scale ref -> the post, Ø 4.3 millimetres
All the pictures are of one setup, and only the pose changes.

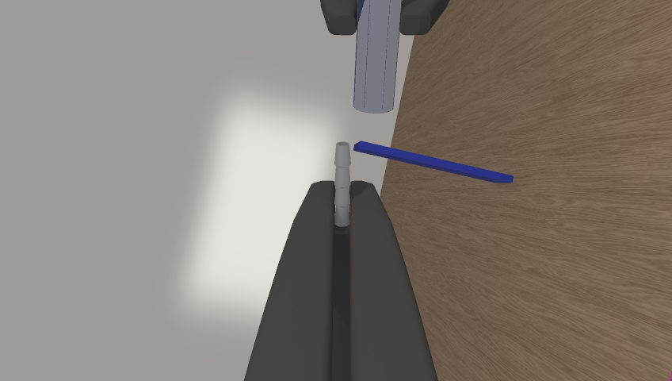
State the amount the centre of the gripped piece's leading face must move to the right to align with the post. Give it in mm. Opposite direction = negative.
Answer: -7.5
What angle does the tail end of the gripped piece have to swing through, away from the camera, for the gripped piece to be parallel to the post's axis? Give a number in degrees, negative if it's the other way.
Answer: 0
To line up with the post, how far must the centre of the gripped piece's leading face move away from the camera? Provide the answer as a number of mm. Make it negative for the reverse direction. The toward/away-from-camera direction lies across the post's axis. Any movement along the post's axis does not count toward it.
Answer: -3.2
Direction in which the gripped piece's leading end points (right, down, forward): [-0.03, 0.90, 0.43]

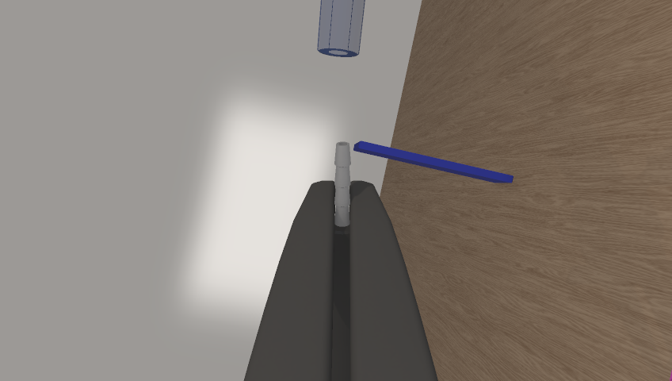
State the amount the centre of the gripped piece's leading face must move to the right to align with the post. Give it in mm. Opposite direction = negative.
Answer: 1.3
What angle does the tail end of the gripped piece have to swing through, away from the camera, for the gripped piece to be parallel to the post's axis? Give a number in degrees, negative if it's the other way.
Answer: 1
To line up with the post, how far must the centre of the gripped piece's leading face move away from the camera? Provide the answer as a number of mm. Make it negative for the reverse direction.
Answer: -2.8
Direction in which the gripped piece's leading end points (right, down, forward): [-0.09, 0.89, 0.45]

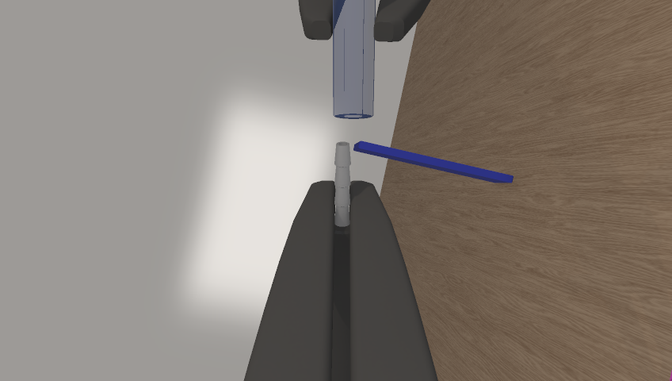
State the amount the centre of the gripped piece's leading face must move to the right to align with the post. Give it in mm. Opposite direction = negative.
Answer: -2.6
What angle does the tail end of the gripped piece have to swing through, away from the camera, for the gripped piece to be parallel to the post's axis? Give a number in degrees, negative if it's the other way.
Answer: -9
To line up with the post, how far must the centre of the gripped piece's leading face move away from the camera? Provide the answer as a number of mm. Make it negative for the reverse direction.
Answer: -1.6
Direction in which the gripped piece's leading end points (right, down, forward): [0.00, 0.96, 0.28]
